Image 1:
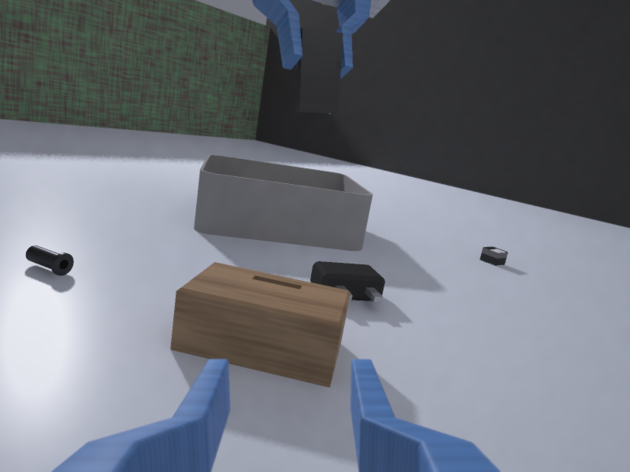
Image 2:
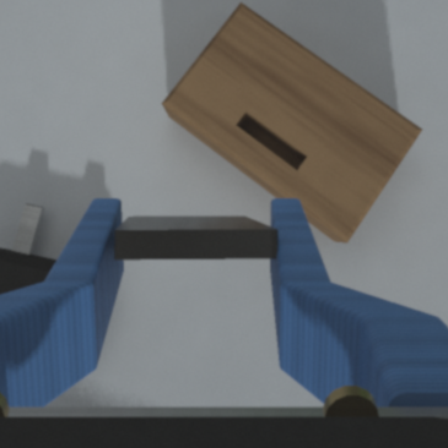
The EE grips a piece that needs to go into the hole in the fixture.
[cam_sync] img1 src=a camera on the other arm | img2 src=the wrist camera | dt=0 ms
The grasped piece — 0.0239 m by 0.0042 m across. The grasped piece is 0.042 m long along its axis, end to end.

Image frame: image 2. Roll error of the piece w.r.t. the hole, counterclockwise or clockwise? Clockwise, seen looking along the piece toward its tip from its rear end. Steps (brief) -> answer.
Across its tip, its midline runs from (128, 226) to (245, 226)
Matched to the hole, that would run from (141, 190) to (233, 262)
So it's rolled about 37° counterclockwise
Answer: counterclockwise

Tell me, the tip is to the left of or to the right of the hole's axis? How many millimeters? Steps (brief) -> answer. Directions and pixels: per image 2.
Tip at (187, 226), hole at (271, 140)
Gap along the axis ≈ 87.4 mm
Pushed straight in, it lands at (203, 228)
Its miss has a component of 67.5 px left
Scale that way ≈ 3.0 px/mm
Offset = 67.5 / 3.0 = 22.5 mm
Answer: left, 22.5 mm

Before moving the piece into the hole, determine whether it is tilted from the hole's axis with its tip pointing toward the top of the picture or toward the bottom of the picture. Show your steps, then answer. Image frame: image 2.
Tip at (187, 226)
30 mm back along its center line: (193, 238)
If it were straight, that would be at (175, 225)
The difference has a component of 12.7 px toward the bottom of the picture
At about 6.4 px/mm, that's 12.7 / 6.4 = 2.0 mm
Its rear end leans asin(2.0 / 30) = 4° that way, so its tip points toward the top of the picture
Answer: up

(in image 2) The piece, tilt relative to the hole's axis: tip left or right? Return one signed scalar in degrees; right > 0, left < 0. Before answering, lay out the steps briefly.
Tip at (187, 226)
30 mm back along its center line: (193, 238)
If it were straight, that would be at (175, 225)
The difference has a component of 18.0 px right
At about 6.13 px/mm, that's 18.0 / 6.13 = 2.9 mm
Its rear end leans asin(2.9 / 30) = 6° that way, so its tip points left
Answer: -6

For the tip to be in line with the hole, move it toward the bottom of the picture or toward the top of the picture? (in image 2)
up

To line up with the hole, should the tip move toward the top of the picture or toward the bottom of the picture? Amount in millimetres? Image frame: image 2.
up, 28.6 mm
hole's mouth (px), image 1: (277, 282)
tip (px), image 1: (317, 112)
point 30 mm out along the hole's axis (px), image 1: (285, 226)
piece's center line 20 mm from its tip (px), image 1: (319, 74)
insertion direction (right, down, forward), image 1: [-0.16, 0.96, 0.25]
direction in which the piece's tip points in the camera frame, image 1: [-0.05, 0.97, 0.24]
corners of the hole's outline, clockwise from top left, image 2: (245, 111), (307, 156), (297, 170), (235, 125)
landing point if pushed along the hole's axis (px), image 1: (293, 263)
